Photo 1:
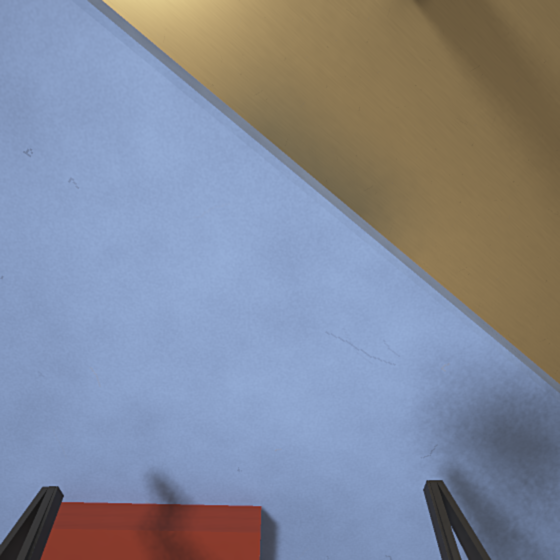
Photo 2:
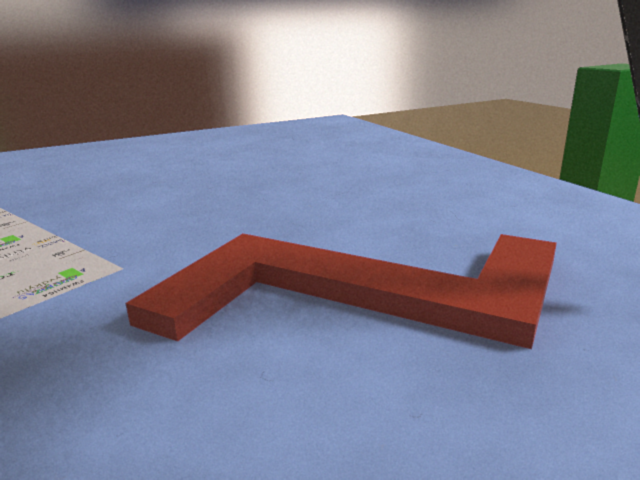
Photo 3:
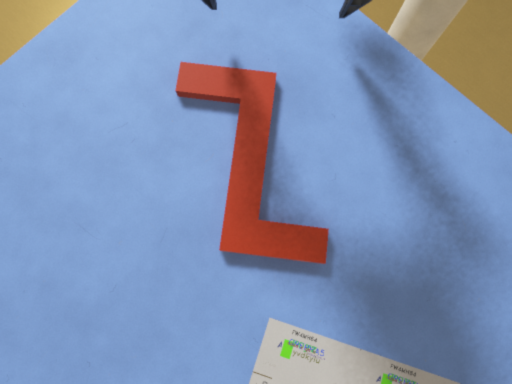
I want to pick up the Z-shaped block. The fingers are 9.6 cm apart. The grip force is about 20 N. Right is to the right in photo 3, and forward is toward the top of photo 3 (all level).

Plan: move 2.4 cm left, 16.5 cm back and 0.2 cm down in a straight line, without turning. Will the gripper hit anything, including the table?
No
